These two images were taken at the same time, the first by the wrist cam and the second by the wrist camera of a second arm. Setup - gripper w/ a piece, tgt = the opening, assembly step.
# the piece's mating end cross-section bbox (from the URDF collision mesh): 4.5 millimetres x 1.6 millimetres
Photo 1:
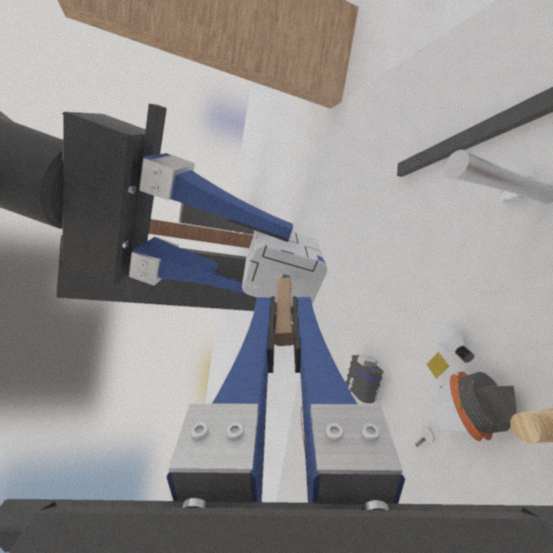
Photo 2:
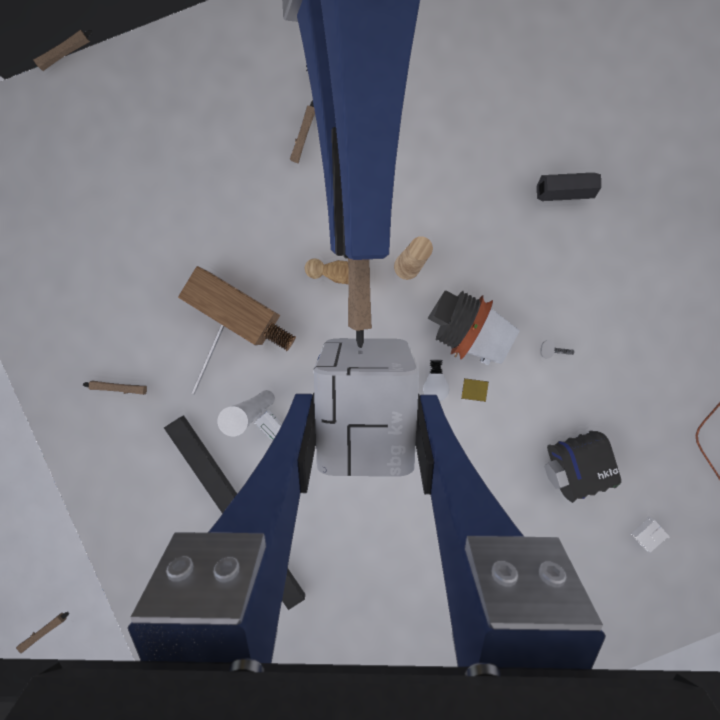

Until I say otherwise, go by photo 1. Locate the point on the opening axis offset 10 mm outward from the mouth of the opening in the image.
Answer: (287, 285)
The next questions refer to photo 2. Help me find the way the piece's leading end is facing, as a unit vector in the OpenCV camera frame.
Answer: [0.01, 0.94, 0.33]
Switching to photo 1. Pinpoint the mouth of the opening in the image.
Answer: (286, 276)
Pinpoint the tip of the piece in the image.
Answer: (283, 277)
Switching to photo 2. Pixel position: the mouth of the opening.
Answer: (359, 352)
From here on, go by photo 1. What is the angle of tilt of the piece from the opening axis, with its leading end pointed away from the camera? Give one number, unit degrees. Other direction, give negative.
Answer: 2
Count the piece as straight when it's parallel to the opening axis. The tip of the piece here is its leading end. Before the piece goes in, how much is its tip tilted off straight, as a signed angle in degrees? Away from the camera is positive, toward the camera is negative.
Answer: +2°
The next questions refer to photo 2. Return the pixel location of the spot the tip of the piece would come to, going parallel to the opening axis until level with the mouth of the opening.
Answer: (359, 353)
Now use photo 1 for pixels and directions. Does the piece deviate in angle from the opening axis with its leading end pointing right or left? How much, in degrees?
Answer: 2° right
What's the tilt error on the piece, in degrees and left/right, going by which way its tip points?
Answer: 2° right
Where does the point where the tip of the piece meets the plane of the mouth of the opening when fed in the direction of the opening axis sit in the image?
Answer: (283, 275)
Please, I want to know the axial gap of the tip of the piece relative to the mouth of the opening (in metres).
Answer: 0.0023
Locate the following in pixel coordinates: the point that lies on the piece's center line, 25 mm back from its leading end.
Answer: (284, 301)
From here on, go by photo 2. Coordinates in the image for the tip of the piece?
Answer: (359, 347)
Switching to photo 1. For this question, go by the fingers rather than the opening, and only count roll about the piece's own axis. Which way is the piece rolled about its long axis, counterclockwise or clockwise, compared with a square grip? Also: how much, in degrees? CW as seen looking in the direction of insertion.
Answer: Can't tell exactly from this view: somewhere between 10° clockwise and 19° counterclockwise. A closer look or another angle would help.
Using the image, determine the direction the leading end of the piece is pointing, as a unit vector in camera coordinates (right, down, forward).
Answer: [0.02, -0.45, 0.89]
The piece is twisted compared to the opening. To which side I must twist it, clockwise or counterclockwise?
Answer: Clockwise
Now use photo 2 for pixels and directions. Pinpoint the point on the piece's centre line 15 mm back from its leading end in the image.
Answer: (359, 303)
